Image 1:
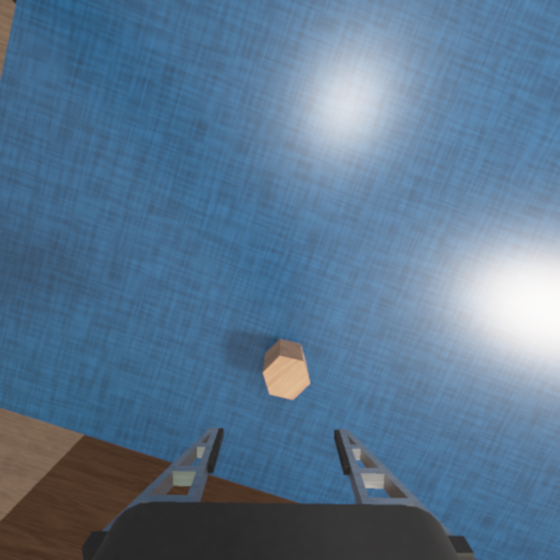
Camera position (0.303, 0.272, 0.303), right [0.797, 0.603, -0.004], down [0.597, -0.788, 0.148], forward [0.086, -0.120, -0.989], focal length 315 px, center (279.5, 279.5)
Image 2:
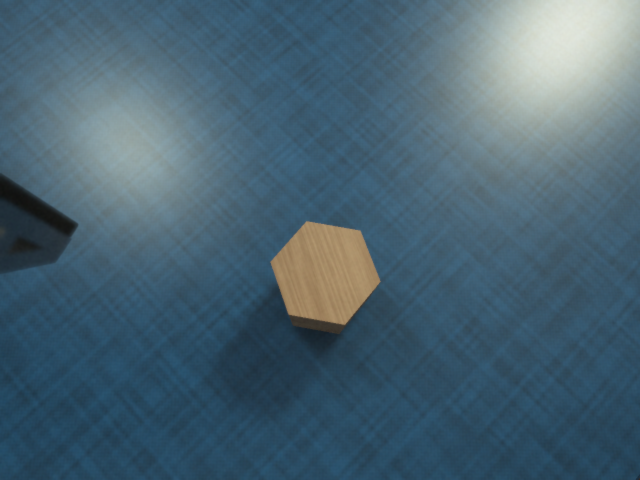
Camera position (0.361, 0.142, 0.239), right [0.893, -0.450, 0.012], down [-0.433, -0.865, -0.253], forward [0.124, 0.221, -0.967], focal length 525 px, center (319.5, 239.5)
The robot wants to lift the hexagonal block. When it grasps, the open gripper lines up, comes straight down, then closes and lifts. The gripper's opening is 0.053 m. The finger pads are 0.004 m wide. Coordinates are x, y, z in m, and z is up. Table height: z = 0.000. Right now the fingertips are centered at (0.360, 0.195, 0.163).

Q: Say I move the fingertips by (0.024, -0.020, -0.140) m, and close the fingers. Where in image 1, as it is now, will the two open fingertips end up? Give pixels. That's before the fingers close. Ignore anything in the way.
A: (259, 368) and (315, 368)

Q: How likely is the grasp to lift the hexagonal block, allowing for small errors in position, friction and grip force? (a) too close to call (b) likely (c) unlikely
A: b
